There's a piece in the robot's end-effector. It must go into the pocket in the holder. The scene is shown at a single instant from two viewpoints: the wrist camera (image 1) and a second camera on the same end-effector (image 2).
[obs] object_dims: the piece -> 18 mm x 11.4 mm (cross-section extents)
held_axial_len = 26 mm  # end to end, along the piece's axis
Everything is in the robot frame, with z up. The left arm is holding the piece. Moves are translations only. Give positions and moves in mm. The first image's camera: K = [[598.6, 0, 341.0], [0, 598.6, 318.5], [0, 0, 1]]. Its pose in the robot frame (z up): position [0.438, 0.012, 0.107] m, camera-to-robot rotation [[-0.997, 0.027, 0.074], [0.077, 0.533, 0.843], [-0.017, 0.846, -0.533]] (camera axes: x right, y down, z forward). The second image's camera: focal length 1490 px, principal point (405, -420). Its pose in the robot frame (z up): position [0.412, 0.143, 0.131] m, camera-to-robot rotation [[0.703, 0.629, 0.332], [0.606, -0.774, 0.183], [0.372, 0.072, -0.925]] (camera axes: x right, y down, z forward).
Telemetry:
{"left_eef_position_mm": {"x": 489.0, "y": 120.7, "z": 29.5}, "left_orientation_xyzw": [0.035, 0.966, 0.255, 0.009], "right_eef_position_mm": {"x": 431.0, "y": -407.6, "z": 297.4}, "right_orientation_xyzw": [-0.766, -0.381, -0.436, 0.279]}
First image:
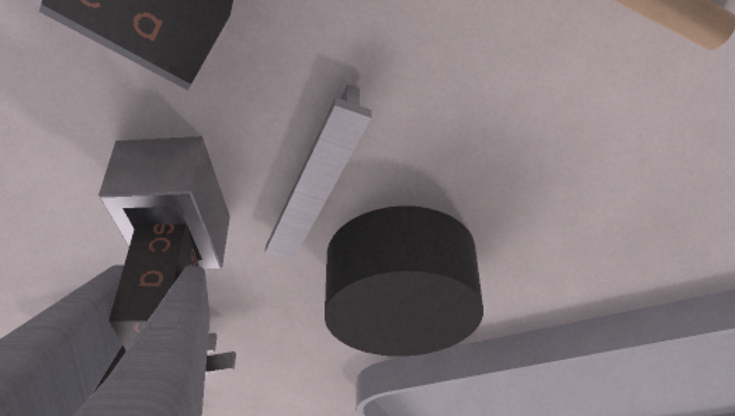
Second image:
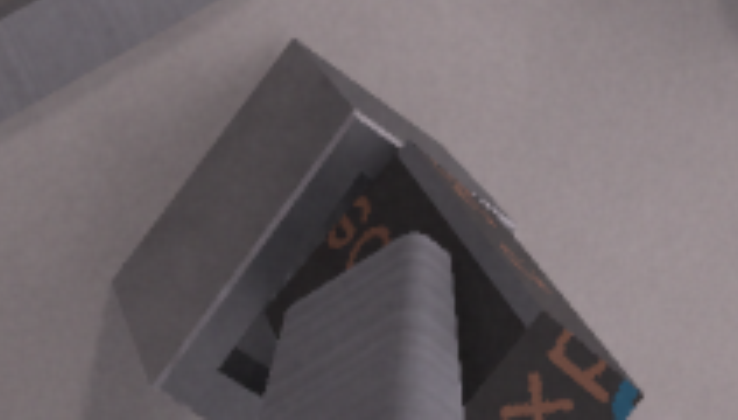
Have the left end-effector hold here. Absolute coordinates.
{"x": 489.0, "y": 120.7, "z": 29.5}

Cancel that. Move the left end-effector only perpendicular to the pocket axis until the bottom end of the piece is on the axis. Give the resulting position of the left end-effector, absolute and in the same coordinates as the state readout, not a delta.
{"x": 488.8, "y": 115.9, "z": 29.5}
